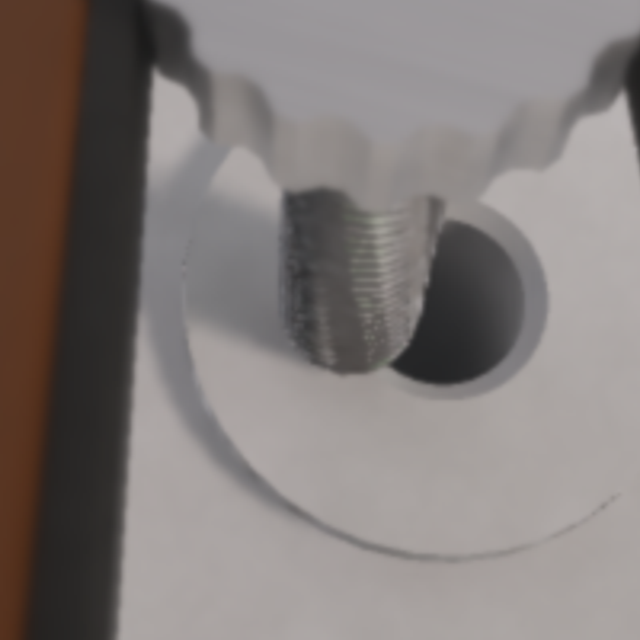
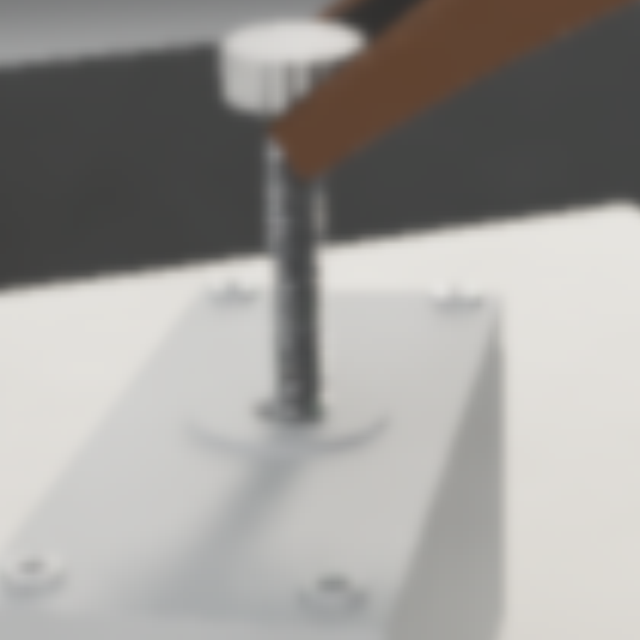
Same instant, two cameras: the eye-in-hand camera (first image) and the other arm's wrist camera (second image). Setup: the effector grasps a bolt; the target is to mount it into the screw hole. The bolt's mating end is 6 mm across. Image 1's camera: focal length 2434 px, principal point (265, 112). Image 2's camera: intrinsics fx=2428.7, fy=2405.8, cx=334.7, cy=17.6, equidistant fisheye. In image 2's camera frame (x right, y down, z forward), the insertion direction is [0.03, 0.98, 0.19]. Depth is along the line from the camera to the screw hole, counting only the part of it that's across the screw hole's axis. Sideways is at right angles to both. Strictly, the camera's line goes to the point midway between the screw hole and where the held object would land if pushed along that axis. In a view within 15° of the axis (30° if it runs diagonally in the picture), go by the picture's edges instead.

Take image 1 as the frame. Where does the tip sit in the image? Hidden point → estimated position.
(348, 308)

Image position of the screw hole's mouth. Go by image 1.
(442, 295)

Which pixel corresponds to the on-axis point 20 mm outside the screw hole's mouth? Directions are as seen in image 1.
(523, 144)

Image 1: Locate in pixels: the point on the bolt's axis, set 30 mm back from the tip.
(380, 55)

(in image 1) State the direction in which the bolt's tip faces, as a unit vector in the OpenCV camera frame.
[0.00, 0.33, 0.94]

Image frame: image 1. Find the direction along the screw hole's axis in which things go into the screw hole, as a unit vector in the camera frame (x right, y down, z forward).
[-0.07, 0.33, 0.94]

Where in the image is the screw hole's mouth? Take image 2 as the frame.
(289, 408)

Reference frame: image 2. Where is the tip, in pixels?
(300, 417)

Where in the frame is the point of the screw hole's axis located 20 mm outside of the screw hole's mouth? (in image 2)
(284, 237)

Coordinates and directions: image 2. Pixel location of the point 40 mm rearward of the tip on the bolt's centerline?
(293, 69)

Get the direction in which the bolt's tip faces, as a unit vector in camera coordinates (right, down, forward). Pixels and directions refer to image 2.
[0.02, 0.97, 0.26]

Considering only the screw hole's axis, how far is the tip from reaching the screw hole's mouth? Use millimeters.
0.3 mm

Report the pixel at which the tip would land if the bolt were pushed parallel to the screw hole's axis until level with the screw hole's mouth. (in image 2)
(300, 420)

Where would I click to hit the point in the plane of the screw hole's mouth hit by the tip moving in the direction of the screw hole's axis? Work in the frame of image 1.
(347, 310)

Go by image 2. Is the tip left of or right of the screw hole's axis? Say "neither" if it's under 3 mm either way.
neither

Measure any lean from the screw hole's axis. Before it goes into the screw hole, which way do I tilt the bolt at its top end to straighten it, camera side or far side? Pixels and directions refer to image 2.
Far side

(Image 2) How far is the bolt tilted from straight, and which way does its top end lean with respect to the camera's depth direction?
4 degrees, top end toward the camera

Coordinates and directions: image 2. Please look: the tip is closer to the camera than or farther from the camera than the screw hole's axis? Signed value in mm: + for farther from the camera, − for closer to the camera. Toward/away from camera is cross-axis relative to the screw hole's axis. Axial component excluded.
-3.9

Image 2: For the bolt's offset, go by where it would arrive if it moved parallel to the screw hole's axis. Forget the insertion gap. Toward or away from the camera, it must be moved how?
Away from the camera

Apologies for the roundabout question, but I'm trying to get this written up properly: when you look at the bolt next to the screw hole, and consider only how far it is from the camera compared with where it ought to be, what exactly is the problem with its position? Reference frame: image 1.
It's too close to the camera
